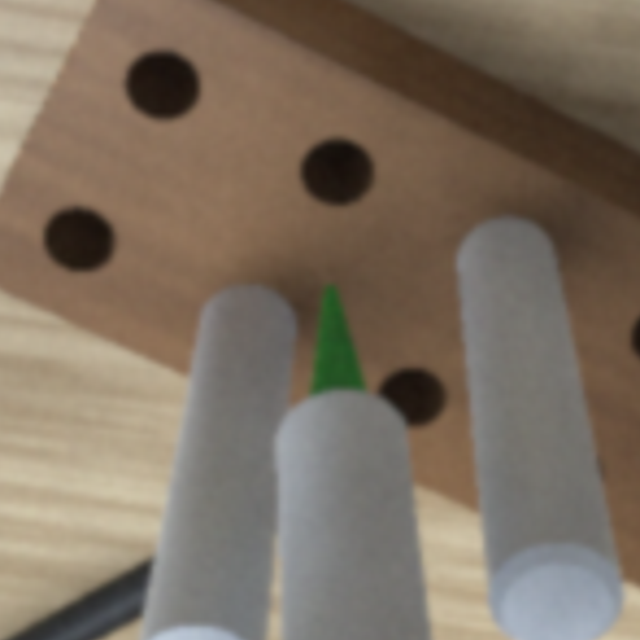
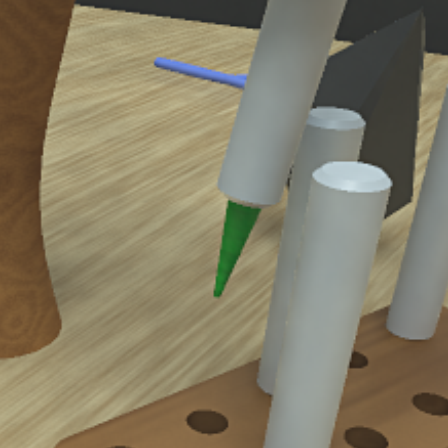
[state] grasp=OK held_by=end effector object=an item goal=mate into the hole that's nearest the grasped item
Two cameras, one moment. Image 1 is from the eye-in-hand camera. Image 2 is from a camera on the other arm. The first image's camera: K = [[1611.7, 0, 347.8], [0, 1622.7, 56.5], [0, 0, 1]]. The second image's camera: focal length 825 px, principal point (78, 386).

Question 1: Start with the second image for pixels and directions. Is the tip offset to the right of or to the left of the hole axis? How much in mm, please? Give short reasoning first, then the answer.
Tip at (216, 296), hole at (207, 421)
Gap along the axis ≈ 24.9 mm
Pushed straight in, it lands at (201, 419)
Its miss has a component of 6.3 px to the left
Scale that way ≈ 5.64 px/mm
Offset = 6.3 / 5.64 = 1.1 mm
Answer: Left, 1.1 mm
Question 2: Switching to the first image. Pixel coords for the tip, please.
(330, 289)
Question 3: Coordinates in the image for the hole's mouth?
(337, 172)
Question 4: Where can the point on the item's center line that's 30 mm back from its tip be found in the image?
(351, 562)
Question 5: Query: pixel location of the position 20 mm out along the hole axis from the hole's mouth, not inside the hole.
(332, 272)
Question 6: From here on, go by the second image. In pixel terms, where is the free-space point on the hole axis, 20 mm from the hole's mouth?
(220, 324)
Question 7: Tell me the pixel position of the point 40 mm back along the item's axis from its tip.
(295, 39)
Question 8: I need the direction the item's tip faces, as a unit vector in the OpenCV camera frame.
[-0.18, 0.82, 0.54]
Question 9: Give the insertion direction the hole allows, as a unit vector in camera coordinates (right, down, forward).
[-0.02, 0.83, 0.55]
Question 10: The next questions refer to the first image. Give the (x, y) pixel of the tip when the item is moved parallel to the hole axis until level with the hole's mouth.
(337, 161)
